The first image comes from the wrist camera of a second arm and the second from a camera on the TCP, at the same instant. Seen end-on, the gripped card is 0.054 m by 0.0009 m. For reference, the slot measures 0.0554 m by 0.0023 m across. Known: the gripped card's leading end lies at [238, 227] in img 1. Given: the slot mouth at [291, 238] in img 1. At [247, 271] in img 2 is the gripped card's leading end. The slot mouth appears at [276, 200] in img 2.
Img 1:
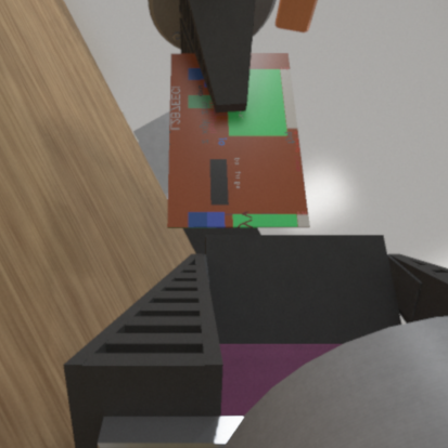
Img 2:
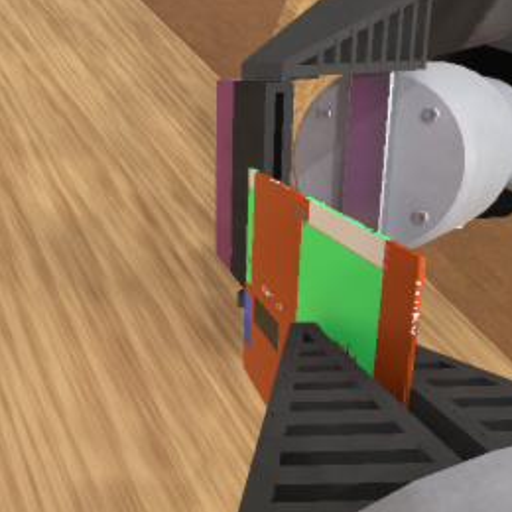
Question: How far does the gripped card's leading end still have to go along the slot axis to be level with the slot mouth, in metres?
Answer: 0.0072 m
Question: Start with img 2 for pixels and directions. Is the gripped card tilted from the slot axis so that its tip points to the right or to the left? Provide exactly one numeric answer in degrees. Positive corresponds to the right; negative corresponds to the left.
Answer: -0.1
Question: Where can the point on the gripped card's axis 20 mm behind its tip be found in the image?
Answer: [269, 295]
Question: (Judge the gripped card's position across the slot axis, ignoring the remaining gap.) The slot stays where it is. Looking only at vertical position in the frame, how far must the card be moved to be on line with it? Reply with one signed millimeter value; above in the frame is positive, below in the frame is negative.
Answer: +17.4 mm
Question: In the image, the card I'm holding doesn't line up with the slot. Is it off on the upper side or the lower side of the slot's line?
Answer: lower
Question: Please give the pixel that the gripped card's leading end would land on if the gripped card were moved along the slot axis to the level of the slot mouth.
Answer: [240, 264]
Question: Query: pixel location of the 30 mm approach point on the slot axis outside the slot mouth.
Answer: [315, 225]
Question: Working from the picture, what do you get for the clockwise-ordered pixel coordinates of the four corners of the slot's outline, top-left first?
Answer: [275, 93], [284, 92], [276, 298], [268, 299]
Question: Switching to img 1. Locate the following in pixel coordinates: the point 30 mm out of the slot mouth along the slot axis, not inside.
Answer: [283, 163]
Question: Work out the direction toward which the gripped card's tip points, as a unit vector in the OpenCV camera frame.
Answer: [0.00, 0.93, -0.36]
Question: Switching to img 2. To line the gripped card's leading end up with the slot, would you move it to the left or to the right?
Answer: Right
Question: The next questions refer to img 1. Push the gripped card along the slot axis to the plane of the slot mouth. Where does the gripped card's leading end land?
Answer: [239, 245]
